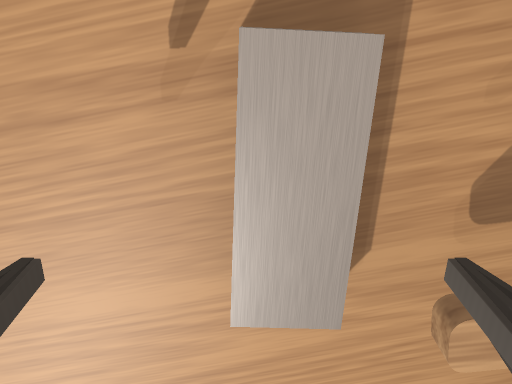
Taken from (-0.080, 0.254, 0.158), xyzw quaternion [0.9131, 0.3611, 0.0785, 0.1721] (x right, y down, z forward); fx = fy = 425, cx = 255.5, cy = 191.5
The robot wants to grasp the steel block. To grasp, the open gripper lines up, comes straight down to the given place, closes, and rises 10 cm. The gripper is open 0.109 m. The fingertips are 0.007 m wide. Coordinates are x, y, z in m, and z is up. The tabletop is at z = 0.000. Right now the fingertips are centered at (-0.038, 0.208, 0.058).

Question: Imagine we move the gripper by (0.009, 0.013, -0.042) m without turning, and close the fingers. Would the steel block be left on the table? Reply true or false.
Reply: false

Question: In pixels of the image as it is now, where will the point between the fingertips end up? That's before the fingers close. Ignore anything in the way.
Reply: (290, 197)

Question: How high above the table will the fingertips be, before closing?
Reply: 0.016 m

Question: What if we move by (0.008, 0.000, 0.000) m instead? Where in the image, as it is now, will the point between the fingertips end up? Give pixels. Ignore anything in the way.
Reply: (267, 285)

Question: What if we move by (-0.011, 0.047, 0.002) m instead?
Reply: (351, 116)

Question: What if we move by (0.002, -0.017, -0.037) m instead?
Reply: (219, 246)
